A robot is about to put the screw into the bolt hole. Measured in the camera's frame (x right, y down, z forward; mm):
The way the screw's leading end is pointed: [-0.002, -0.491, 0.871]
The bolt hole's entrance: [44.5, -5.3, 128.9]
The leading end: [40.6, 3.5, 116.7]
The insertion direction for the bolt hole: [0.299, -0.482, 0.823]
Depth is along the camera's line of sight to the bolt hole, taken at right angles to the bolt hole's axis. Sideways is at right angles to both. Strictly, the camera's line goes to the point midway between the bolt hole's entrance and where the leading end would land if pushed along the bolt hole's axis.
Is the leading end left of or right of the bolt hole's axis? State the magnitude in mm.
right, 0.6 mm

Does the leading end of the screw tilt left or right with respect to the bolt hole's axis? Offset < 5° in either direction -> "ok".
left

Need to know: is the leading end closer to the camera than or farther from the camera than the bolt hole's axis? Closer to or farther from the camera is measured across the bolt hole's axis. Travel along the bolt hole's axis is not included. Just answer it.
farther
